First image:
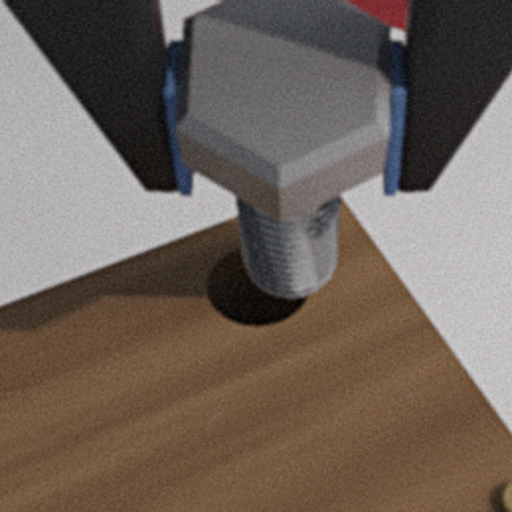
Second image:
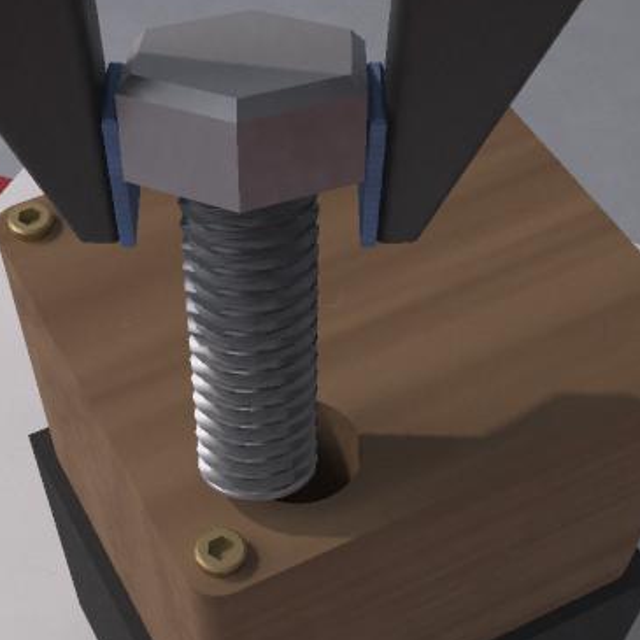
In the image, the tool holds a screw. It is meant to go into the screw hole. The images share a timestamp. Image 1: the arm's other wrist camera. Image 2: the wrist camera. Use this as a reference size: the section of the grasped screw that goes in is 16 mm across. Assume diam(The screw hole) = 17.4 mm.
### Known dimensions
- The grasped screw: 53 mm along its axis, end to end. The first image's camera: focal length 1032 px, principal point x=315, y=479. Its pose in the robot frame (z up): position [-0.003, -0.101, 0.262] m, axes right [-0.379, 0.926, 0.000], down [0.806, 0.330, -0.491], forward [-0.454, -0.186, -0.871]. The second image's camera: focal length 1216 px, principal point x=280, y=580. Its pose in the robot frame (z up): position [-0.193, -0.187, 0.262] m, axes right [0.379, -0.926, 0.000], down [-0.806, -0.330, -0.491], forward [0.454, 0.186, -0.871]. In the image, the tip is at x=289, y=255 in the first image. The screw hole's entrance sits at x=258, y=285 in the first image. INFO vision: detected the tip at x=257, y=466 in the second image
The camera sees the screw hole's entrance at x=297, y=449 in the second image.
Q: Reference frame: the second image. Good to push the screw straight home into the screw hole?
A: No. Swing the screw's top 18° toward the camera, pivoting on its tip. Shift the screw 5.3 mm right and 4.3 mm away from the camera. Then push it straight in.
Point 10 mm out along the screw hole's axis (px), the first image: x=255, y=243
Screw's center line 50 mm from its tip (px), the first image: x=284, y=83
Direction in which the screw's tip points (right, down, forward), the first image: [-0.01, 0.20, 0.98]
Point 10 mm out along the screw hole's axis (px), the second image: x=298, y=404
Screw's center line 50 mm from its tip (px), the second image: x=245, y=80
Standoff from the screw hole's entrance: 2.4 mm
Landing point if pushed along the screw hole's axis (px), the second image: x=258, y=476
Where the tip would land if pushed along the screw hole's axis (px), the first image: x=290, y=265
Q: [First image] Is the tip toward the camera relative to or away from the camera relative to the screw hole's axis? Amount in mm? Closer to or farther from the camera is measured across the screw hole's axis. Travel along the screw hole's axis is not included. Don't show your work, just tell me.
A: Away, 4.0 mm
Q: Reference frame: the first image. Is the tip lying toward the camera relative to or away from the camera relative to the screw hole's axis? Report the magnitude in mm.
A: Away, 4.0 mm
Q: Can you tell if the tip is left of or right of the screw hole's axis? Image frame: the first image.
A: Right
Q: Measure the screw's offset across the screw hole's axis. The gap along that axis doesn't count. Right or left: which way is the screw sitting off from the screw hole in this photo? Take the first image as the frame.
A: right
